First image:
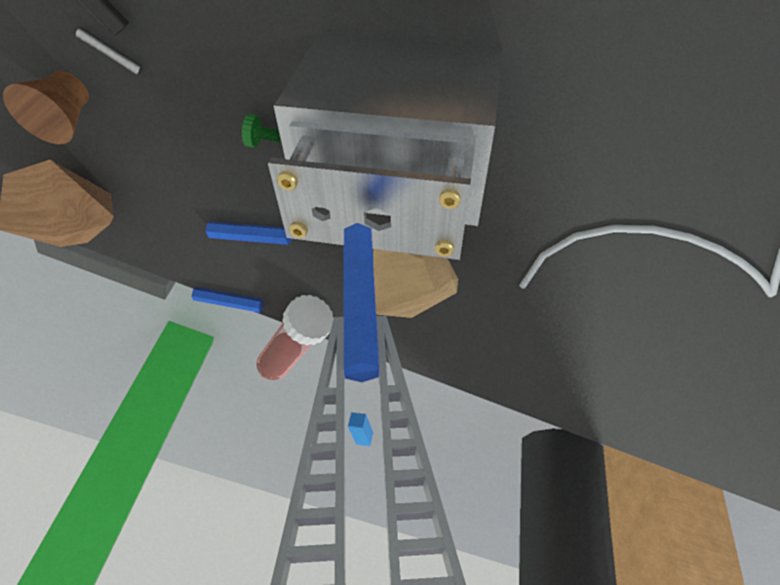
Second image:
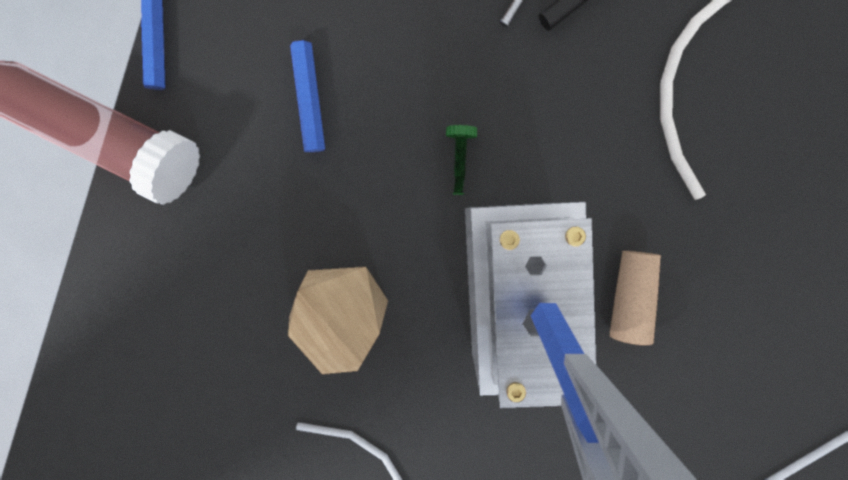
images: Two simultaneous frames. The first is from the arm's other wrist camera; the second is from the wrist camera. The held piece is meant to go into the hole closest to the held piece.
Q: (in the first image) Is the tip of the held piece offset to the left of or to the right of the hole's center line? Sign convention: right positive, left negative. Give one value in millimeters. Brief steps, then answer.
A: Leading end at (357, 234), hole at (377, 220)
Gap along the axis ≈ 8.6 mm
Pushed straight in, it lands at (363, 216)
Its miss has a component of 14.3 px left
Scale that way ≈ 3.05 px/mm
Offset = 14.3 / 3.05 = 4.7 mm
Answer: -4.7

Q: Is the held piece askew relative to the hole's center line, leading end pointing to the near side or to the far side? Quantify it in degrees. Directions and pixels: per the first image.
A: 4 deg to the far side

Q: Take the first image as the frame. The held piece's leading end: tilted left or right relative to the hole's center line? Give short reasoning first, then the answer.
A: Leading end at (357, 234)
50 mm back along its center line: (361, 372)
If it were straight, that would be at (313, 371)
The difference has a component of 46.3 px right
At about 3.95 px/mm, that's 46.3 / 3.95 = 11.7 mm
Its tail end leans asin(11.7 / 50) = 14° that way, so its leading end points left
Answer: left

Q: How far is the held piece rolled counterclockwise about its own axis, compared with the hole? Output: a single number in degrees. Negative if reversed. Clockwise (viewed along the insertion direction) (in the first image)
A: -3
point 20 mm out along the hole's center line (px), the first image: (364, 265)
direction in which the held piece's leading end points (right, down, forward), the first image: [-0.06, -0.77, 0.63]
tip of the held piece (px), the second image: (546, 315)
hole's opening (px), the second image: (538, 323)
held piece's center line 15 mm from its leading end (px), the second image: (559, 340)
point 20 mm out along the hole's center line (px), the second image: (552, 340)
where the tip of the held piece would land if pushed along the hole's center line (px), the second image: (541, 309)

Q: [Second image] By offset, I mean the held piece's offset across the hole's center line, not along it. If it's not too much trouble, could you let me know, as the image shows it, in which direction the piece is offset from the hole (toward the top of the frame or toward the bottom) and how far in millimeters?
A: Toward the top of the frame, 4.6 mm

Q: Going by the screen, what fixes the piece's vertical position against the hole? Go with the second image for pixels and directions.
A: Bring it lower

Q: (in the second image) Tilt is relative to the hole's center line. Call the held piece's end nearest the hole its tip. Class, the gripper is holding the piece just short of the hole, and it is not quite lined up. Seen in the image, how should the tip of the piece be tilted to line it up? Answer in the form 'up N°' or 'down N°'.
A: down 14°

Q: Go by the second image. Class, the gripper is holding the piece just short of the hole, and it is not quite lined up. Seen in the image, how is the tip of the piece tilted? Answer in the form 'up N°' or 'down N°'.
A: up 14°
